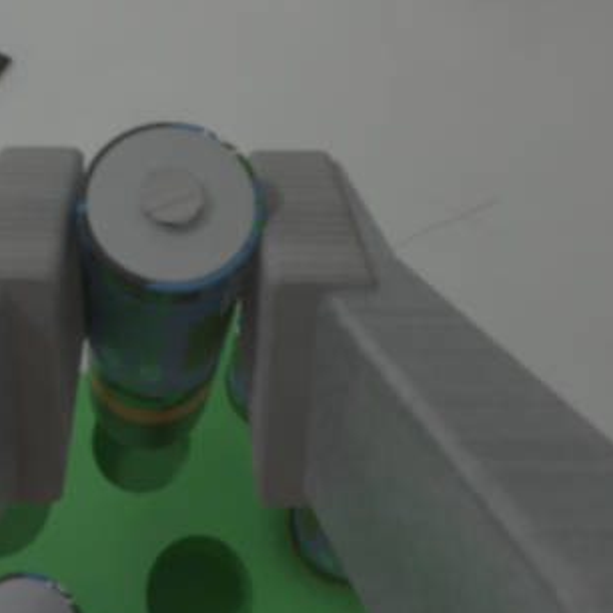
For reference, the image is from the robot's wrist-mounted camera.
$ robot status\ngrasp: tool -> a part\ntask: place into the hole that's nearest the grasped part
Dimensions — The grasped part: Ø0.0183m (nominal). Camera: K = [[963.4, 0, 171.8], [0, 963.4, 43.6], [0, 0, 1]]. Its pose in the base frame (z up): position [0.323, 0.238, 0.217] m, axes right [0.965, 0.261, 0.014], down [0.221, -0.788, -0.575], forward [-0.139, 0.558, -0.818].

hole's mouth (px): [141, 439]
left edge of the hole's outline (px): [91, 439]
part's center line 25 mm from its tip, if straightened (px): [147, 333]
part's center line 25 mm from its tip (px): [155, 333]
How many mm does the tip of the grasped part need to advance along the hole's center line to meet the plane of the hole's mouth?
Hard to tell when looking along the axis: probably 34 to 55 mm. A look from the side would help.
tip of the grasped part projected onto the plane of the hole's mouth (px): [149, 447]
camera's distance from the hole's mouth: 19.6 cm
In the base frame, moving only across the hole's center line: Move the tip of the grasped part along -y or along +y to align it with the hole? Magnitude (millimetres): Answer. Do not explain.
0.9 mm +y
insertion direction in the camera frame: [-0.01, 0.58, 0.82]
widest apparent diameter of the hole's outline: 105 px
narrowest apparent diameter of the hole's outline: 99 px
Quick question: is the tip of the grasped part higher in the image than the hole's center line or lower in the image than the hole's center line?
lower
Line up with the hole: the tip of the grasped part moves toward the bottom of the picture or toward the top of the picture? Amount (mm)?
1.4 mm up
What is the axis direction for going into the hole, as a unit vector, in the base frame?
[0.00, 0.00, -1.00]
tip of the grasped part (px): [148, 387]
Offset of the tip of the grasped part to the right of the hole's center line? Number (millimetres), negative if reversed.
1.6
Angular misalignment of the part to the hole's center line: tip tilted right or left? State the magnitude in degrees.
2 degrees left
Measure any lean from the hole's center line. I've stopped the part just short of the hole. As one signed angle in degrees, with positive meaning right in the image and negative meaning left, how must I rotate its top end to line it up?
-2°
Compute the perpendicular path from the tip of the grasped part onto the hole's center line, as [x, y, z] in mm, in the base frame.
[-2.0, 0.9, 0.0]
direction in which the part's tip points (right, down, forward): [-0.05, 0.57, 0.82]
